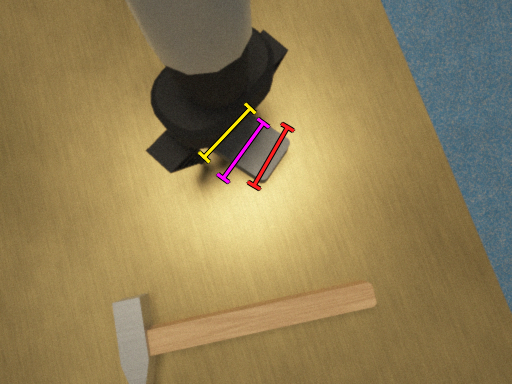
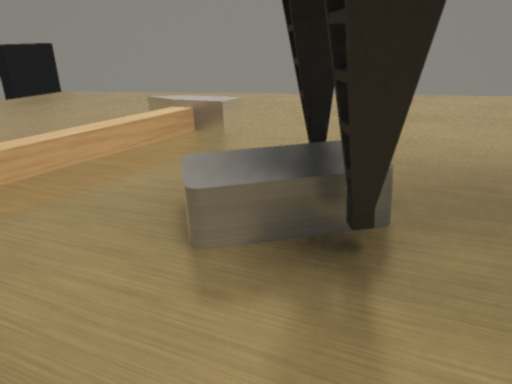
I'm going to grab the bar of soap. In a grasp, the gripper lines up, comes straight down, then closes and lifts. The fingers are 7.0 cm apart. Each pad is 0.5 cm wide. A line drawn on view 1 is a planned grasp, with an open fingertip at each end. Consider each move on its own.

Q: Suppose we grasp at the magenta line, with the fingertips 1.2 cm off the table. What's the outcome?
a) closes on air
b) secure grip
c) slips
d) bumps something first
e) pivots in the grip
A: b

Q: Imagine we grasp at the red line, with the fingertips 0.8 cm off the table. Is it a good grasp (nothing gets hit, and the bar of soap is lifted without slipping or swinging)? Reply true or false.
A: true
